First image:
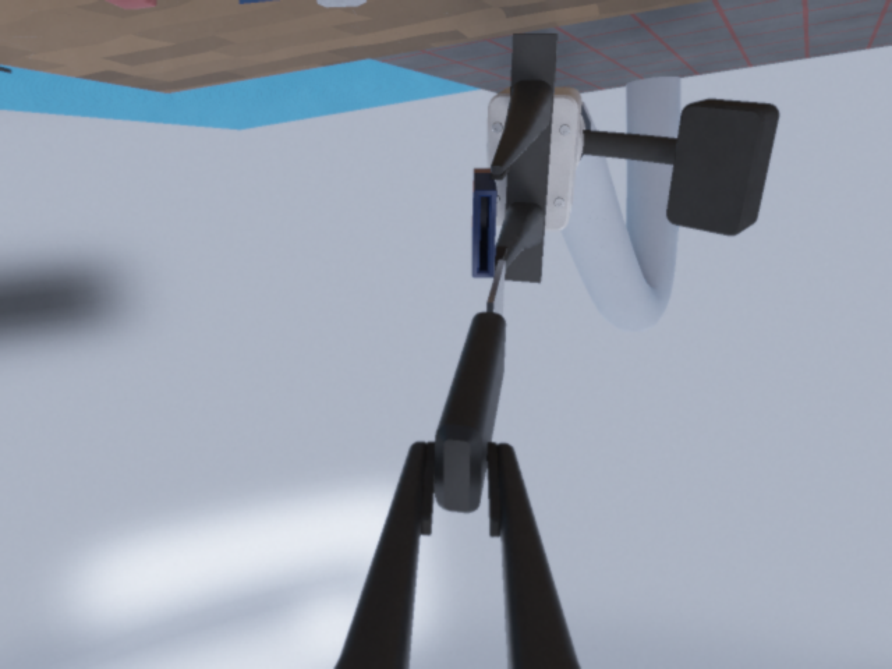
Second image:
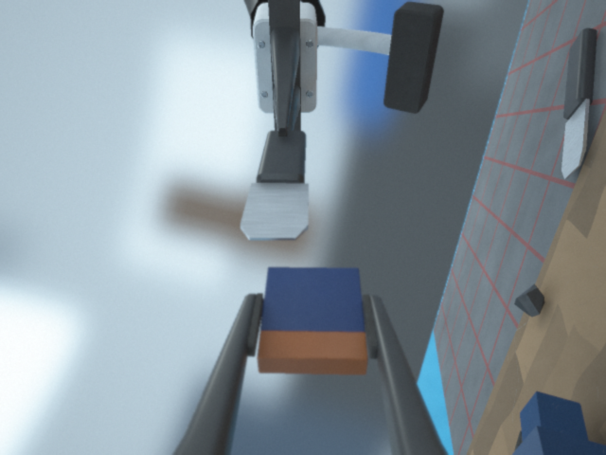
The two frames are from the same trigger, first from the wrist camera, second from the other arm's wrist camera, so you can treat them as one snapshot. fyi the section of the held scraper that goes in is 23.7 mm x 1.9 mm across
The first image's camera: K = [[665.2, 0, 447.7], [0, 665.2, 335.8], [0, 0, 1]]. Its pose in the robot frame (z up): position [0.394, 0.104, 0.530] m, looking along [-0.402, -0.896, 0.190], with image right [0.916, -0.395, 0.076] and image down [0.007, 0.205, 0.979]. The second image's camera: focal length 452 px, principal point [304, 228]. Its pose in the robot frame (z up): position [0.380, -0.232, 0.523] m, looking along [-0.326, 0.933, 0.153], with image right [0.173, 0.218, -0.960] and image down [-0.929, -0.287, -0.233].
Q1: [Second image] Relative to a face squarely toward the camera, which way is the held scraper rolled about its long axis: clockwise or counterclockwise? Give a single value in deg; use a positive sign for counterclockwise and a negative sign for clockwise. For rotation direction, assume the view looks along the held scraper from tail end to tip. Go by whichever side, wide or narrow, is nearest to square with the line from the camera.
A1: -9
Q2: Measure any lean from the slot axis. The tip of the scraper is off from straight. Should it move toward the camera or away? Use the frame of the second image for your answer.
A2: away
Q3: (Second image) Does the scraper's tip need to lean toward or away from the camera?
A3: It needs to lean away from the camera.
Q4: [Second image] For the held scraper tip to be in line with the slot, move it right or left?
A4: Right
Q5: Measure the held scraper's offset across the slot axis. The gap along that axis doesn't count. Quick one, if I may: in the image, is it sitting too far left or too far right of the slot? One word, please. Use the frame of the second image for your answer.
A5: left
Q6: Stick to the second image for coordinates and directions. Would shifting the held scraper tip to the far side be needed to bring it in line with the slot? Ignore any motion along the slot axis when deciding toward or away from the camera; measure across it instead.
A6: Yes
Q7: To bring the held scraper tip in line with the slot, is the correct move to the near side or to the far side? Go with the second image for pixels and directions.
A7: Far side
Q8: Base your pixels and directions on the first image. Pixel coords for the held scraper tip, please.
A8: [502, 287]
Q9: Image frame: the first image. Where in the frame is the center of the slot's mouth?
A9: [484, 235]
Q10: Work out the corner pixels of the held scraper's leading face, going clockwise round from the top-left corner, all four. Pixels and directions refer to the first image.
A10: [502, 264], [505, 264], [503, 310], [500, 310]
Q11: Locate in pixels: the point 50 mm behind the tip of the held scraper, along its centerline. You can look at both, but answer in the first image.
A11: [485, 360]
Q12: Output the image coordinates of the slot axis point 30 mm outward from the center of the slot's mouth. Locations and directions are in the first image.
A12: [486, 266]
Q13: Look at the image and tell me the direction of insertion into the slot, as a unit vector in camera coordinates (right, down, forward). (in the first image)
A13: [0.03, -0.43, 0.90]
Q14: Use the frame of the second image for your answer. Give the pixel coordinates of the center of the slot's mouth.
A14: [313, 274]
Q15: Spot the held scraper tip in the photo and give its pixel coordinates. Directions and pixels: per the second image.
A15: [272, 239]
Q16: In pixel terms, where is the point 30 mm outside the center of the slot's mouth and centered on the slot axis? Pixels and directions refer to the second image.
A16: [313, 218]
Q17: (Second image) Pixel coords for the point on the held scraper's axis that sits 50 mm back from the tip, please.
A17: [281, 175]
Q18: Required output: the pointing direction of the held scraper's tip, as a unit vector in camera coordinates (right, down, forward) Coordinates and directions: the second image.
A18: [-0.02, 0.52, -0.85]
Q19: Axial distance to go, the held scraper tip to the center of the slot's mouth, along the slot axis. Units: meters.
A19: 0.0106 m
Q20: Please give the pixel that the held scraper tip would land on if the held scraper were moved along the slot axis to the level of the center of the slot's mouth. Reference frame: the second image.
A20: [269, 260]
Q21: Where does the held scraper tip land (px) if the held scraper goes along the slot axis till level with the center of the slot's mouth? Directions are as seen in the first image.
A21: [501, 276]
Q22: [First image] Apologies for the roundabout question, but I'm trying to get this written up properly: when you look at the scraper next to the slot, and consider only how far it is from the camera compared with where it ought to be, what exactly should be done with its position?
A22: Move it closer to the camera
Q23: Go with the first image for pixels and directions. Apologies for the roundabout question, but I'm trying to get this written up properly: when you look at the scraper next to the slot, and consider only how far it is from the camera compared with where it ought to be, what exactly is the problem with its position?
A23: It's too far from the camera
